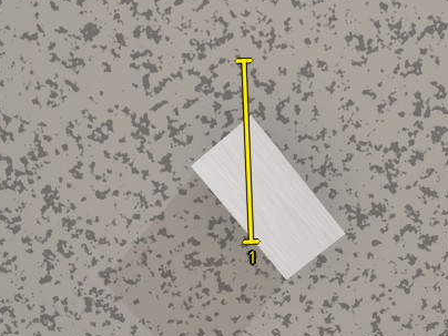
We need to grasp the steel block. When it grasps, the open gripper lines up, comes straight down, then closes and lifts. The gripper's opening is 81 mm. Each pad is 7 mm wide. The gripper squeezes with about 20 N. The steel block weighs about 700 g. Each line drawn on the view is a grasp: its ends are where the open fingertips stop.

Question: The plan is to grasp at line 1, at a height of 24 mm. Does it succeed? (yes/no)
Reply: no
